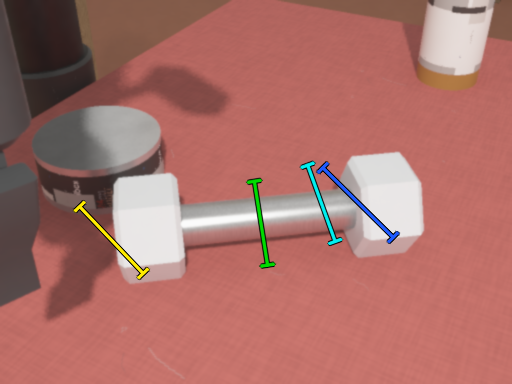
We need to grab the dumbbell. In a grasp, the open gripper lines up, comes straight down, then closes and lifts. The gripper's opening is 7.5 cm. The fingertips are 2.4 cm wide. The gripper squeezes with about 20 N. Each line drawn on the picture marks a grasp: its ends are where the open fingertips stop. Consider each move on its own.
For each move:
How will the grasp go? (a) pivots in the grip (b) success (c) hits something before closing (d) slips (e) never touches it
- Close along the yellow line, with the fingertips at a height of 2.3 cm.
c
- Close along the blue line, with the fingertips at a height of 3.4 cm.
d
